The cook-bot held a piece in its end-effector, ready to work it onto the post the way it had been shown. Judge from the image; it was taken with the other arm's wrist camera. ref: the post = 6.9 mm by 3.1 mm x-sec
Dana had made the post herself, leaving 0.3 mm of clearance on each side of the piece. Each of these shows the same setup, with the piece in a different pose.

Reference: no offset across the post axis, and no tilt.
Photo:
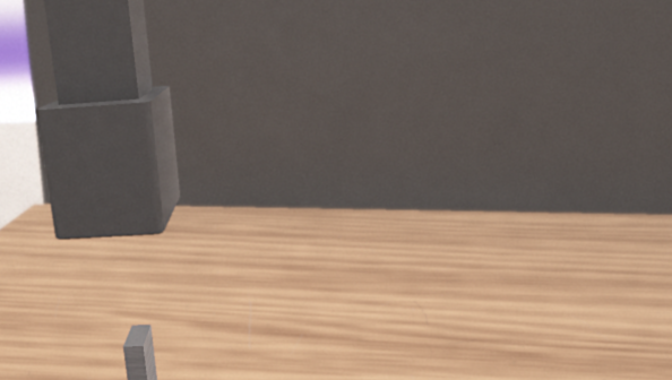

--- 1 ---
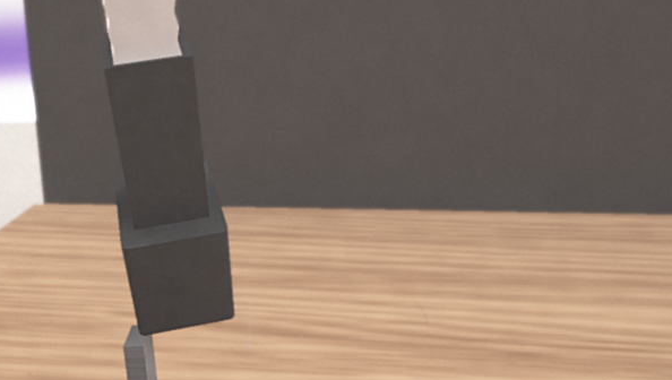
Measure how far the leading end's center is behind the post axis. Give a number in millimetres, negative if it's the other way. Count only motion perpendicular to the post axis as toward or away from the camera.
+7
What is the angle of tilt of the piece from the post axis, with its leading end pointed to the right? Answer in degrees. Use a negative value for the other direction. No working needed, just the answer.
+3
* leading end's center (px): [179, 287]
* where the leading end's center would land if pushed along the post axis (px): [182, 309]
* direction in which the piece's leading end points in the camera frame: [0.08, 0.82, 0.57]

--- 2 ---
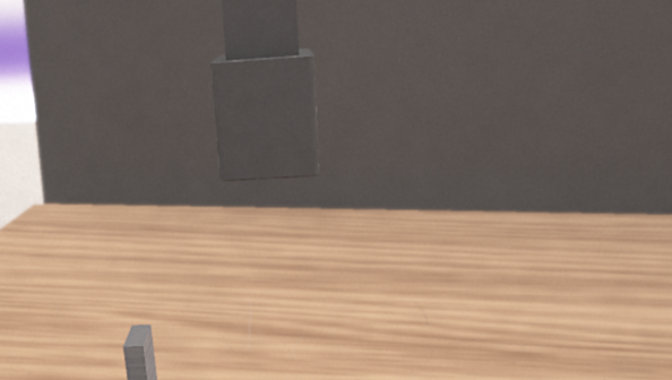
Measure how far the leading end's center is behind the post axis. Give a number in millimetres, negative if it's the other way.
+11
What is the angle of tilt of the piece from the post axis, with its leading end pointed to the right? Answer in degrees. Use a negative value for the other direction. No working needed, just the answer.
0
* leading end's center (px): [269, 164]
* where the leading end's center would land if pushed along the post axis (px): [277, 290]
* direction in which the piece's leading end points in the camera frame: [0.08, 0.96, 0.26]
